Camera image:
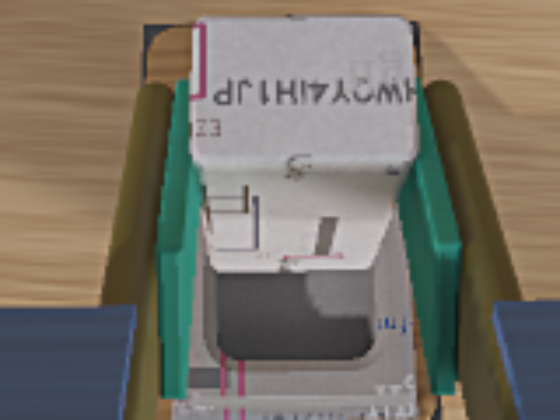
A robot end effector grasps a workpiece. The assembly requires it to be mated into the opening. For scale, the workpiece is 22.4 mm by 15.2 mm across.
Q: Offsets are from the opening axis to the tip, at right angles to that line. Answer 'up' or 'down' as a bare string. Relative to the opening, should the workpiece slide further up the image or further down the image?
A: down

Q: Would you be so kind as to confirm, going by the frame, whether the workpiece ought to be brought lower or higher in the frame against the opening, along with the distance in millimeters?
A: Lower, 2.0 mm
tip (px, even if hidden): (290, 214)

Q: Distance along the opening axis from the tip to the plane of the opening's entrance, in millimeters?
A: Unclear when looking along the axis: probably 50 to 77 mm. A side view would help.
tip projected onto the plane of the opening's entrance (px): (285, 283)
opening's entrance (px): (295, 295)
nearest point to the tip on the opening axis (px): (303, 229)

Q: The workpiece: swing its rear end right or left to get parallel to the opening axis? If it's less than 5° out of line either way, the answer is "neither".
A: neither

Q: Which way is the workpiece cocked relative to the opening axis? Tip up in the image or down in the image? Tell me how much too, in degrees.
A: down, 0.2°
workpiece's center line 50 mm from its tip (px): (300, 120)
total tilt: 0.3°
